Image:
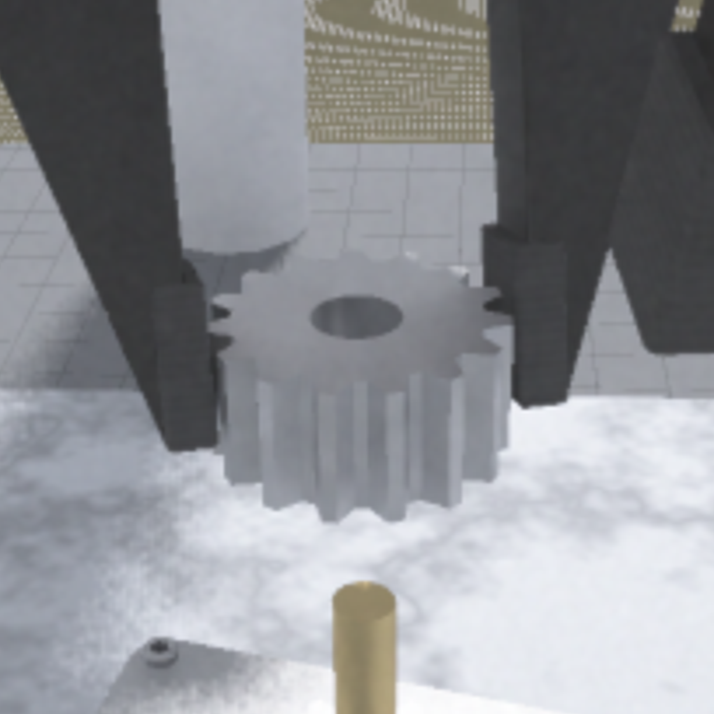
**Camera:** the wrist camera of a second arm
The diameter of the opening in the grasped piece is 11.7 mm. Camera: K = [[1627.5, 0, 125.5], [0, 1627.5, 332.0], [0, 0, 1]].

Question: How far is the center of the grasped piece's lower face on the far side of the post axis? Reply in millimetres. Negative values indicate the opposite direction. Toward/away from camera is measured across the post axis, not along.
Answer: 2.4

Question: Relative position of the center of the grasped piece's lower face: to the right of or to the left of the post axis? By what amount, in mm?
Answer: 0.5 mm left

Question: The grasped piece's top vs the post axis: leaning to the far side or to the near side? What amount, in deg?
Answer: 0.0 degrees
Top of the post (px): [363, 600]
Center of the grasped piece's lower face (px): [358, 439]
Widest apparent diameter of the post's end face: 65 px
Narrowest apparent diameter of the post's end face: 40 px
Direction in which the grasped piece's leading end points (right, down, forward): [0.08, 0.88, 0.48]
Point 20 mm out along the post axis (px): [362, 479]
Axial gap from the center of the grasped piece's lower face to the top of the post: 24.9 mm
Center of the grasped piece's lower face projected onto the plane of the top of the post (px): [360, 590]
